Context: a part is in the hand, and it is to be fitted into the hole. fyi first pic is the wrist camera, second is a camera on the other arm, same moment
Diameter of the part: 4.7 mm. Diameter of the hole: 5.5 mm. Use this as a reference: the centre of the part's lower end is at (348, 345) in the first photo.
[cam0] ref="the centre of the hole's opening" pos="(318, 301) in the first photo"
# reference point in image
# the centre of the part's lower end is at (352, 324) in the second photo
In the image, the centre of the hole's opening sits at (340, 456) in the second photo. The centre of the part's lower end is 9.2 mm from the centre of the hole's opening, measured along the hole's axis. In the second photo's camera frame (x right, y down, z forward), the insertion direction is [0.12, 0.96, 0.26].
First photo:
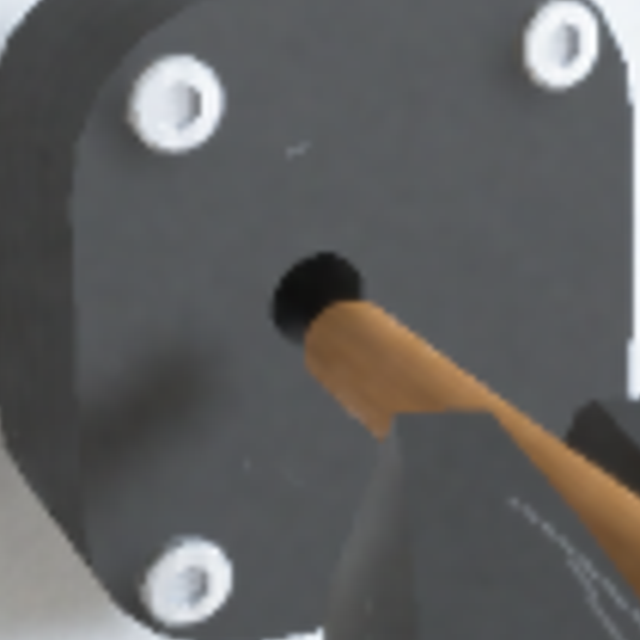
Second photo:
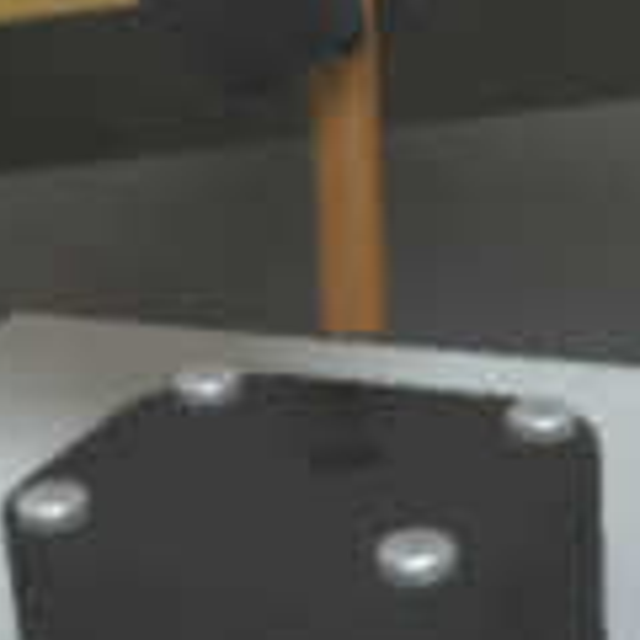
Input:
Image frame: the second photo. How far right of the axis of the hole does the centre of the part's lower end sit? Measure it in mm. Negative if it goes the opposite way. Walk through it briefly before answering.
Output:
Leading end at (352, 324), hole at (340, 456)
Gap along the axis ≈ 9.2 mm
Pushed straight in, it lands at (362, 444)
Its miss has a component of 22.6 px right
Scale that way ≈ 13.98 px/mm
Offset = 22.6 / 13.98 = 1.6 mm
=> 1.6

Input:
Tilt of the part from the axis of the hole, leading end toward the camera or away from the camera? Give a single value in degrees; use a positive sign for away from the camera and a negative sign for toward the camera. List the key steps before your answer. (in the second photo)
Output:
Leading end at (352, 324)
10 mm back along its center line: (347, 186)
If it were straight, that would be at (341, 189)
The difference has a component of 2.8 px away from the camera
At about 4.17 px/mm, that's 2.8 / 4.17 = 0.7 mm
Its tail end leans asin(0.7 / 10) = 4° that way, so its leading end points toward the camera
=> -4

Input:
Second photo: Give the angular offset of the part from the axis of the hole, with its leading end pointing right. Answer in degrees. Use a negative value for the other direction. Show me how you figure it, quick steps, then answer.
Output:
Leading end at (352, 324)
10 mm back along its center line: (347, 186)
If it were straight, that would be at (341, 189)
The difference has a component of 6.6 px right
At about 14.41 px/mm, that's 6.6 / 14.41 = 0.5 mm
Its tail end leans asin(0.5 / 10) = 3° that way, so its leading end points left
=> -3

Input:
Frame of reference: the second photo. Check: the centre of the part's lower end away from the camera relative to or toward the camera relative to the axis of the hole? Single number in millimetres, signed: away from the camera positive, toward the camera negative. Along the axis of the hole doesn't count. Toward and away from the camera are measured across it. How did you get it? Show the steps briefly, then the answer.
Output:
The second photo: leading end at (352, 324), hole at (340, 456)
The first photo: leading end at (348, 345), hole at (318, 301)
Let g be the gap along the axis, d the offset away from the second photo's camera, and s the offset to the right in the second photo
s ≈ 1.6 mm
In the second photo it looks 9.2 mm out along the axis: 0.92 g + 0.4 d = 9.2
In the first photo it looks 1.0 mm across the axis (down is positive): 0.92 d - 0.4 s = 1.0
Solving: g = 9.2 mm, d = 1.8 mm
=> 1.8

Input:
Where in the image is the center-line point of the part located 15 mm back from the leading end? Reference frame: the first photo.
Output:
(466, 443)

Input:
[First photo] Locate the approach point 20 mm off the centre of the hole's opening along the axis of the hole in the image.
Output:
(494, 413)

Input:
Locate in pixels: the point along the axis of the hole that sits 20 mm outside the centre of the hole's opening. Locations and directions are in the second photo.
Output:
(317, 187)

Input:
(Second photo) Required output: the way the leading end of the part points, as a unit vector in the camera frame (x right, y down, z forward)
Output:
[0.07, 0.98, 0.20]

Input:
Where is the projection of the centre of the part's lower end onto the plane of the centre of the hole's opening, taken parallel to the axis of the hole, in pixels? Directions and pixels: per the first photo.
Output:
(277, 297)
